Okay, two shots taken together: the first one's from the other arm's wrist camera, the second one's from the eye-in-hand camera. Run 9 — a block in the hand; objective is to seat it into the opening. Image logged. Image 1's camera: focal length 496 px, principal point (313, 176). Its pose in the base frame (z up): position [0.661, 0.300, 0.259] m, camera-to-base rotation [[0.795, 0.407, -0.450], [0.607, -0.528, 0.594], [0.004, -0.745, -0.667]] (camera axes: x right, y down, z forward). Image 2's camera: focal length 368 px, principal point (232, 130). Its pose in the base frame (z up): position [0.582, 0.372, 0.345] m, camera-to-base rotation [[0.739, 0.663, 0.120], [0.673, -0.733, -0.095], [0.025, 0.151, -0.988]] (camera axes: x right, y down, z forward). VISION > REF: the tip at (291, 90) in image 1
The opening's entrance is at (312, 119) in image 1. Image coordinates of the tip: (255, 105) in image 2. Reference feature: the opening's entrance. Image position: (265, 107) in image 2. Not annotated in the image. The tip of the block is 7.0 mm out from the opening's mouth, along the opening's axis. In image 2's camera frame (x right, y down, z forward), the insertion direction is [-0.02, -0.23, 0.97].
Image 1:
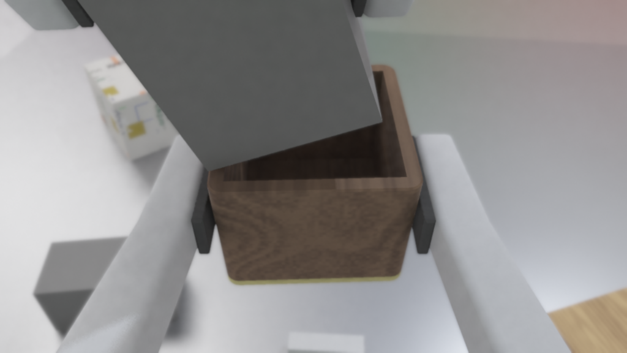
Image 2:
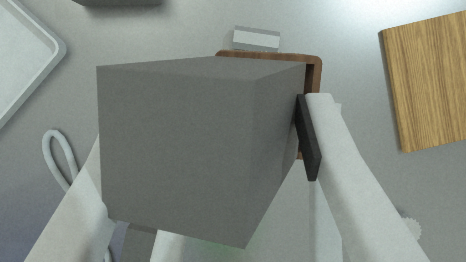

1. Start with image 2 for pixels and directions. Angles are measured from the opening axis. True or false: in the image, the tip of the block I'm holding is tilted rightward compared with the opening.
True

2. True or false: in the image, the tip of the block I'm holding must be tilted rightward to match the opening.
False

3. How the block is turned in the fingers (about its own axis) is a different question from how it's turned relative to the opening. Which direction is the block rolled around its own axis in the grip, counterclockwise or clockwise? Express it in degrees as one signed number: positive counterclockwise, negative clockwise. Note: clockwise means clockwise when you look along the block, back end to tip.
-3.6

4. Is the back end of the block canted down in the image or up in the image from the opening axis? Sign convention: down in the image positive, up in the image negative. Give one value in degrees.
0.0

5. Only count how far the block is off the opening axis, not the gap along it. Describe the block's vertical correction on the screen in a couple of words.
Move it down

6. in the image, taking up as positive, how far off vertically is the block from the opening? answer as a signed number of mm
+1.8 mm

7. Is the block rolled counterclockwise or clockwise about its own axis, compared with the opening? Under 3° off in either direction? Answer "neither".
neither
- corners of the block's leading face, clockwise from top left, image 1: (223, 67), (362, 20), (382, 123), (208, 172)
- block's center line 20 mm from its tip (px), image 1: (253, 12)
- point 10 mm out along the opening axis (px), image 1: (312, 83)
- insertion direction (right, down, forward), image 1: [0.00, 0.69, 0.73]
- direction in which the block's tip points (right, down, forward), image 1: [0.33, 0.63, 0.71]
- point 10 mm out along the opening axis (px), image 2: (267, 111)
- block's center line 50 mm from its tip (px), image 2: (206, 135)
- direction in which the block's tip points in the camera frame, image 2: [0.32, -0.22, 0.92]
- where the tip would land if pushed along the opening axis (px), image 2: (254, 103)
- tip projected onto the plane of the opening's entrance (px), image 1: (292, 115)
